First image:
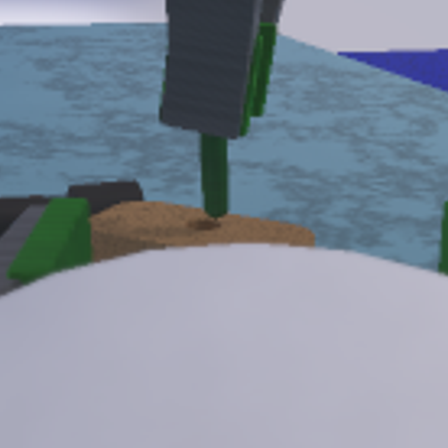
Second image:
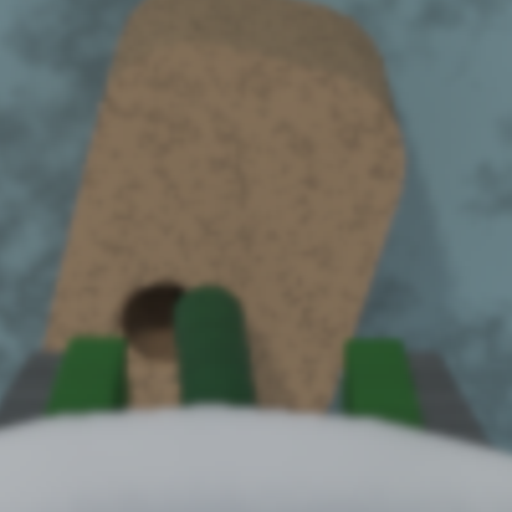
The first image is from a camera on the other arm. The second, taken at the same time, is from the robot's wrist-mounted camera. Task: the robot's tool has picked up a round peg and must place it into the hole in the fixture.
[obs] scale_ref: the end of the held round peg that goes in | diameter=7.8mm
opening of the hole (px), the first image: x=203, y=223
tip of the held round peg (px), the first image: x=216, y=217
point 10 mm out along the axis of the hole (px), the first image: x=203, y=191
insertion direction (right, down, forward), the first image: [-0.03, 0.94, 0.33]
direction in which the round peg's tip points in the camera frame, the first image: [0.02, 0.92, 0.40]
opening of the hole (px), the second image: x=164, y=326
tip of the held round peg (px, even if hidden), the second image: x=207, y=302
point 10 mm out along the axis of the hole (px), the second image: x=160, y=368
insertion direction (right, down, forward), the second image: [0.00, -0.50, 0.86]
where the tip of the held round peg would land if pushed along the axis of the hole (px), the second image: x=208, y=286
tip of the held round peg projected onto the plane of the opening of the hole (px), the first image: x=216, y=230
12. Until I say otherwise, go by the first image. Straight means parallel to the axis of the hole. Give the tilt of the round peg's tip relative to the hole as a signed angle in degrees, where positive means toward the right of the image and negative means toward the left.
+3°
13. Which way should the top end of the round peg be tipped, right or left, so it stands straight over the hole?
It should be tipped right.
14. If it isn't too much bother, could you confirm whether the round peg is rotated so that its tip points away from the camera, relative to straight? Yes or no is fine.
Yes
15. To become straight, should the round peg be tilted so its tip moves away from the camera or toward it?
It should be tilted so its tip moves toward the camera.
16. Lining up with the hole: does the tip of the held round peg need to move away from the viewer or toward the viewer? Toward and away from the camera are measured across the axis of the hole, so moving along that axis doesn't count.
away
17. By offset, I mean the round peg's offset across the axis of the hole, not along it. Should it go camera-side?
No.
